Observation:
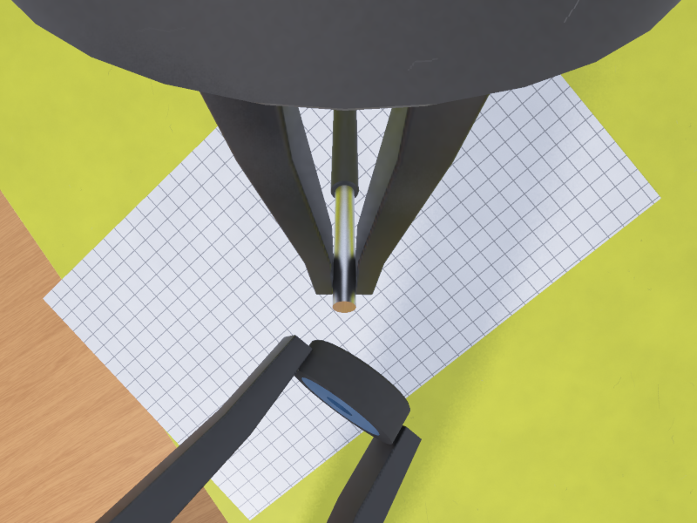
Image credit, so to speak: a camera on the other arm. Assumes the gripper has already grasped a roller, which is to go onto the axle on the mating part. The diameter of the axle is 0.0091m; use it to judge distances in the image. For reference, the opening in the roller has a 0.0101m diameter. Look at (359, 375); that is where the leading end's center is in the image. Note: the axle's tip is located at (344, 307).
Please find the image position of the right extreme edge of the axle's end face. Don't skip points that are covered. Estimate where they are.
(356, 307)
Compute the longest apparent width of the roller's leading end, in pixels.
120 px
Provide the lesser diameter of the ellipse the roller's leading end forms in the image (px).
25 px
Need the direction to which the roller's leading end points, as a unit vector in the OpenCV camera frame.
[0.56, -0.72, 0.41]
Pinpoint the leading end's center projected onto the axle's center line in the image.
(343, 377)
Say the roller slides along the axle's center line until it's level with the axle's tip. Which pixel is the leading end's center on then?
(358, 304)
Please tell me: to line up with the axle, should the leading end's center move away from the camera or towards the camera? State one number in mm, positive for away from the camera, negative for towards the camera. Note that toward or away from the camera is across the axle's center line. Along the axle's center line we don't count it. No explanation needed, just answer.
2.2
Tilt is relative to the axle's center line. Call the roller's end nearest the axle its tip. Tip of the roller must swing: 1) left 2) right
1
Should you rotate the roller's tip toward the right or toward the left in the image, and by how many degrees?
Toward the left, 34.2°
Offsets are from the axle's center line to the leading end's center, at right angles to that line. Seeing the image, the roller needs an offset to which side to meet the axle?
The left
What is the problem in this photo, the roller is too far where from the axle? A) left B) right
B
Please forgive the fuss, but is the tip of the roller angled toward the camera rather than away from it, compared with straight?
Yes
